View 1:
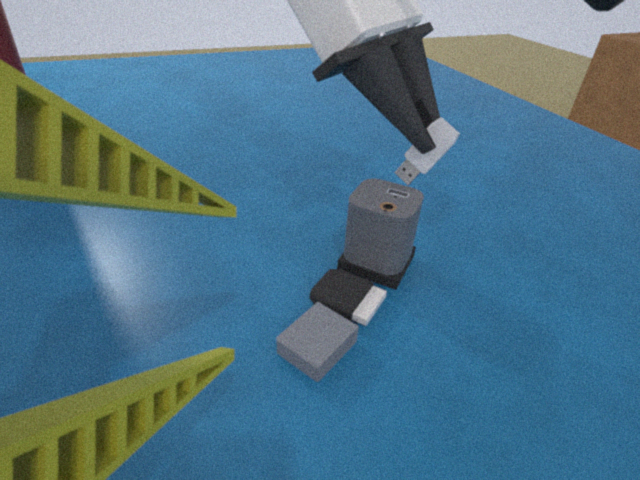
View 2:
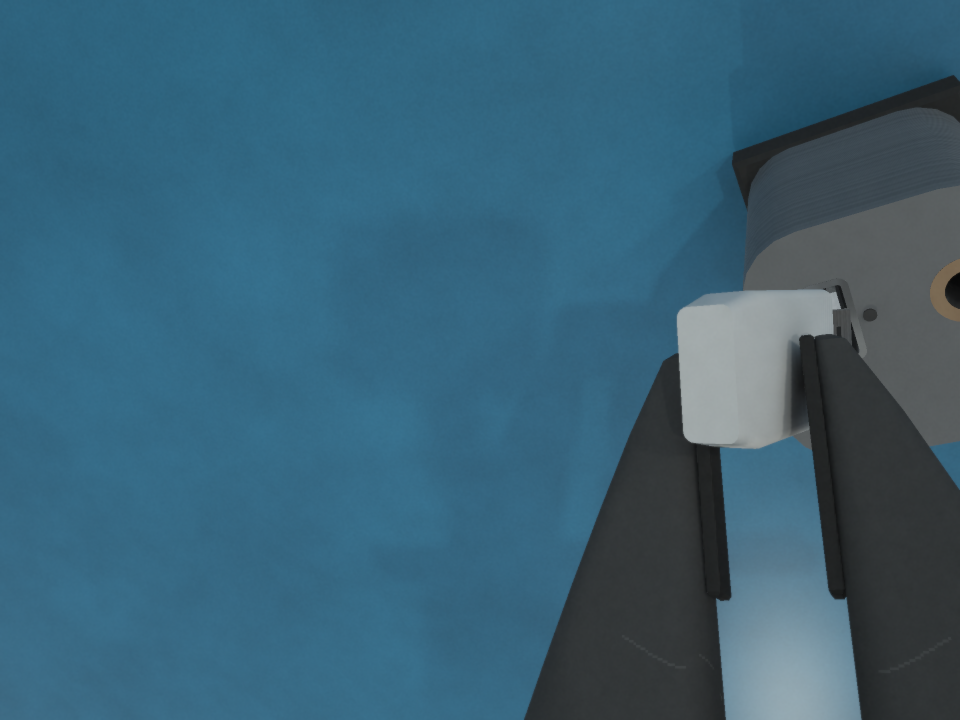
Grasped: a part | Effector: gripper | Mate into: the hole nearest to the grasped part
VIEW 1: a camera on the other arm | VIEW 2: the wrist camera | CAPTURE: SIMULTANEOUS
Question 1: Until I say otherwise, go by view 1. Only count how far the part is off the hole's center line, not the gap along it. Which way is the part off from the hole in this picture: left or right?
right
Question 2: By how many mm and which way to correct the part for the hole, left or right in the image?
1.0 mm left
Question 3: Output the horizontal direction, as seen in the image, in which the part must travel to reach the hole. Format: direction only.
left
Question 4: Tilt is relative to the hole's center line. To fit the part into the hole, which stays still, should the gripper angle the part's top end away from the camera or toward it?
Angle the top end 8.9 degrees toward the camera.
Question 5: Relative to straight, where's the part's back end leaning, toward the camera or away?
It's leaning away from the camera.
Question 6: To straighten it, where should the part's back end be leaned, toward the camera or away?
It should be leaned toward the camera.
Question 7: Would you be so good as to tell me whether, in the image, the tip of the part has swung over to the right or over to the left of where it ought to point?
It has swung 31.4° over to the left.
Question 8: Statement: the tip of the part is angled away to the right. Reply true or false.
false
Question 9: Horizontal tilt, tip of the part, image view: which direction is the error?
Left
